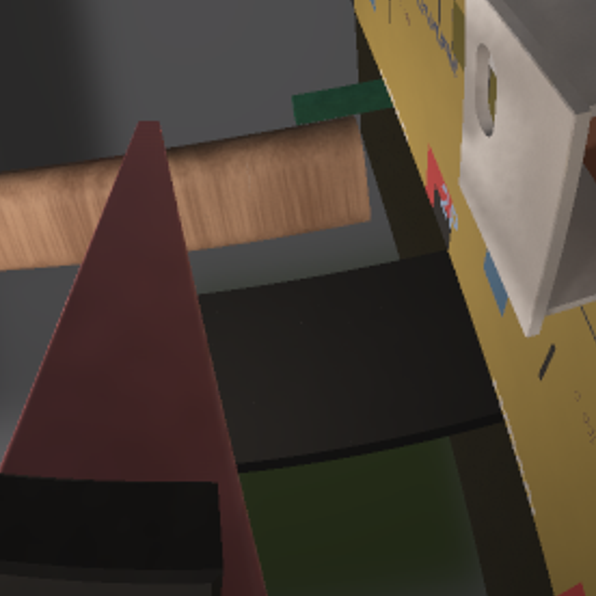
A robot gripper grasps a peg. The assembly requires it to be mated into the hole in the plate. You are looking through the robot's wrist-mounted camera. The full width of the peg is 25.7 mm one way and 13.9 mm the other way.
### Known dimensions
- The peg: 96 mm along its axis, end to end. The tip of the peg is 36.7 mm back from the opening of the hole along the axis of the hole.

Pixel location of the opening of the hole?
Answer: (485, 91)
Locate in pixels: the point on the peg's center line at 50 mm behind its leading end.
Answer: (142, 205)
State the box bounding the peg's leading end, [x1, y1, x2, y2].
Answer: [352, 115, 370, 220]
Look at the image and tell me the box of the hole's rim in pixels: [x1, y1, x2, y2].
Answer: [474, 43, 496, 137]
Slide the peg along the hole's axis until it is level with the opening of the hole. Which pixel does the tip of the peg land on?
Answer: (514, 135)
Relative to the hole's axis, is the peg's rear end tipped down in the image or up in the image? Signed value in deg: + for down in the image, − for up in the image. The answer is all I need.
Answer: 0.2
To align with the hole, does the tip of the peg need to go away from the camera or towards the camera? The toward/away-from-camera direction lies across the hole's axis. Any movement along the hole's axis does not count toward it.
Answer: Away
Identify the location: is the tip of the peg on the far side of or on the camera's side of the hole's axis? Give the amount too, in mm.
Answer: Camera's side, 15 mm
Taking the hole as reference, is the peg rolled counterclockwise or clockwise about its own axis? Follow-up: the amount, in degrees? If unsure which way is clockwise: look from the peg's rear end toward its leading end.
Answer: Counterclockwise, 12.6 deg
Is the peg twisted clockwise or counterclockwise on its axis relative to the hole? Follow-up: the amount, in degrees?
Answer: Counterclockwise, 12.6 deg
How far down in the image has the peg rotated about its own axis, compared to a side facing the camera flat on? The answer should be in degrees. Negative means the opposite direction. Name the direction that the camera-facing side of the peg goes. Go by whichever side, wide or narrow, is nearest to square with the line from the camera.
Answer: 30.8
